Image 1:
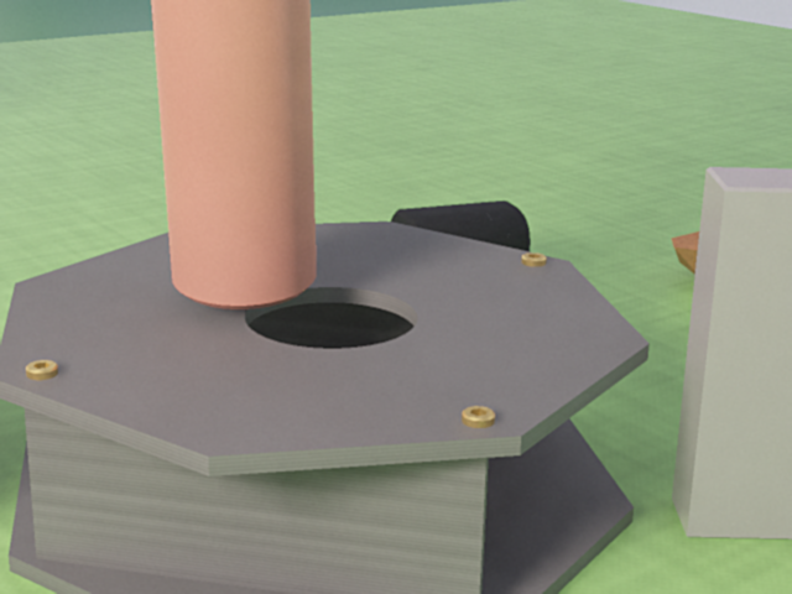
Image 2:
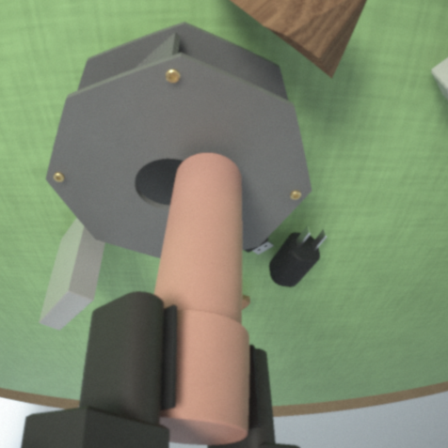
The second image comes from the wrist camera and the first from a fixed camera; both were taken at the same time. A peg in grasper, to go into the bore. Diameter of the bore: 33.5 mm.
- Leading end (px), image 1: (245, 281)
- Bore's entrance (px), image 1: (331, 316)
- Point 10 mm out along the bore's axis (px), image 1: (331, 267)
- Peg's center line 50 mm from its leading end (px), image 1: (233, 33)
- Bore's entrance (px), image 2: (170, 186)
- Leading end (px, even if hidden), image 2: (208, 177)
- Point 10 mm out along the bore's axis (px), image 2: (169, 201)
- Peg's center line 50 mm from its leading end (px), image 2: (200, 268)
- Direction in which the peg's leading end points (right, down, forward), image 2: [0.09, -0.66, 0.74]
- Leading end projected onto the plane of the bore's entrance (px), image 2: (208, 171)
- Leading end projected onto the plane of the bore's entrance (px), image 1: (245, 298)
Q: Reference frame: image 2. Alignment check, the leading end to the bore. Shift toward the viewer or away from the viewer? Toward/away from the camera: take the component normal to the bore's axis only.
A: Away
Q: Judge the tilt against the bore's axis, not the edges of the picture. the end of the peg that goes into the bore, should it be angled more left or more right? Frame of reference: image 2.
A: left
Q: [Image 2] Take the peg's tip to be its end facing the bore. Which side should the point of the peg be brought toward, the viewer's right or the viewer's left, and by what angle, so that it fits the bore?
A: The viewer's left, 3.9°
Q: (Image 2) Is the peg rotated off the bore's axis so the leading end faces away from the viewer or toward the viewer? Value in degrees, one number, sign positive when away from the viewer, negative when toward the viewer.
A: 3.8
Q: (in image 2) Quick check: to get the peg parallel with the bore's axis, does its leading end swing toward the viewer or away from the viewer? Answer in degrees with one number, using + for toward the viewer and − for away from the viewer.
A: 3.8
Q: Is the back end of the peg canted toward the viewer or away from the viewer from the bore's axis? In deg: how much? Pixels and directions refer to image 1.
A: Toward, 5.3°
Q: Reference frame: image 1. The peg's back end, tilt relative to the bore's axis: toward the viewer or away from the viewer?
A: Toward
